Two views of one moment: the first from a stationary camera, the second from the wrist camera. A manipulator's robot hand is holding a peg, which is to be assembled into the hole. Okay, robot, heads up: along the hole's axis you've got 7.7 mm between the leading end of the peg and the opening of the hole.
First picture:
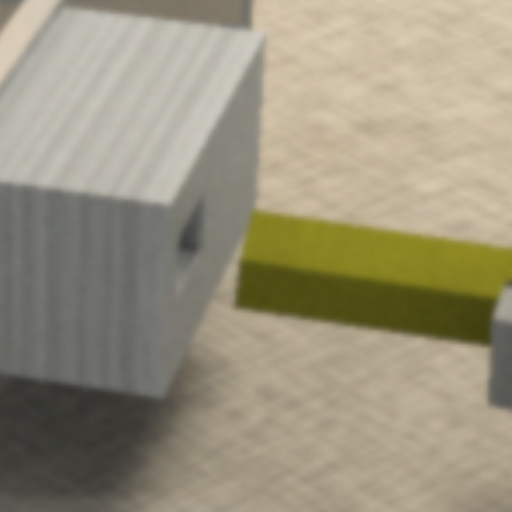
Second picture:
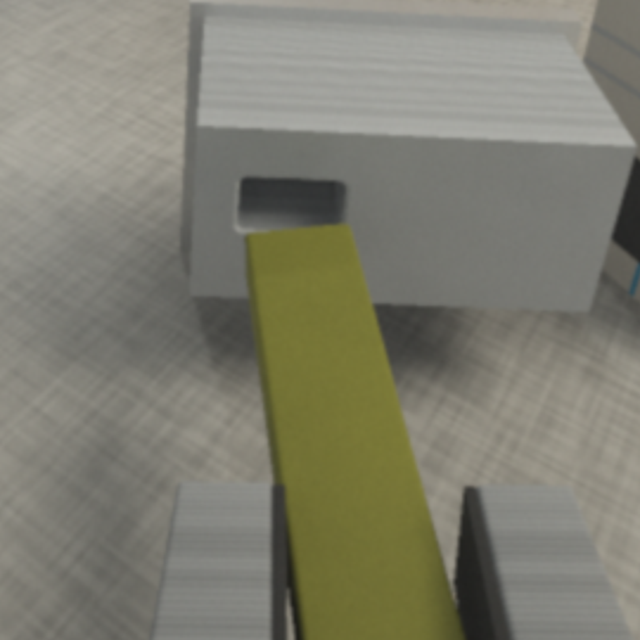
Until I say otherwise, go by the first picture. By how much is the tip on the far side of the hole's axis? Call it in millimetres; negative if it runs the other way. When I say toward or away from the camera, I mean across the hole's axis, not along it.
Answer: 1
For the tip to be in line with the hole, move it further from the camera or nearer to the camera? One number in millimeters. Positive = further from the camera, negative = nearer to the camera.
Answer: -1
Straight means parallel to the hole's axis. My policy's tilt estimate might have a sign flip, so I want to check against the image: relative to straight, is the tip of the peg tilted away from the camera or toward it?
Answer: The tip is tilted toward the camera.
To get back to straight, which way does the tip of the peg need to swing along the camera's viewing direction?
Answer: Away from the camera
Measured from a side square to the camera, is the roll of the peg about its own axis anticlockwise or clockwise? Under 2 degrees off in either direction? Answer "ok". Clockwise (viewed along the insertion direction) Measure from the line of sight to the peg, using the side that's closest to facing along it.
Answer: Anticlockwise
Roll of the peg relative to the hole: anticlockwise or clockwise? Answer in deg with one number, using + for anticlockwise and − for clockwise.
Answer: 5
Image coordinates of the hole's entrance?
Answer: (190, 245)
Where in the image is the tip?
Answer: (243, 258)
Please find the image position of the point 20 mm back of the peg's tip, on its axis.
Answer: (380, 279)
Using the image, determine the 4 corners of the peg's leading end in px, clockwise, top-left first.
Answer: (252, 207), (246, 256), (233, 310), (239, 260)
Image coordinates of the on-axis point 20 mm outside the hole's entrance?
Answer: (325, 264)
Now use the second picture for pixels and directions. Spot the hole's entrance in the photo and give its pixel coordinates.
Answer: (291, 207)
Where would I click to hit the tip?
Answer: (297, 251)
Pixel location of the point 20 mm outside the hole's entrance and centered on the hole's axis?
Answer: (299, 310)
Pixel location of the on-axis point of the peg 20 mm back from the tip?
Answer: (322, 374)
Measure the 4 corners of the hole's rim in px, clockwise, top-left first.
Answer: (239, 178), (347, 183), (340, 235), (235, 230)
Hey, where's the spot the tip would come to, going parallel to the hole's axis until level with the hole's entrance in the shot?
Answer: (294, 214)
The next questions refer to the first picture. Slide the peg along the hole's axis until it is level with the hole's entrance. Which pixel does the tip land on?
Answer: (191, 251)
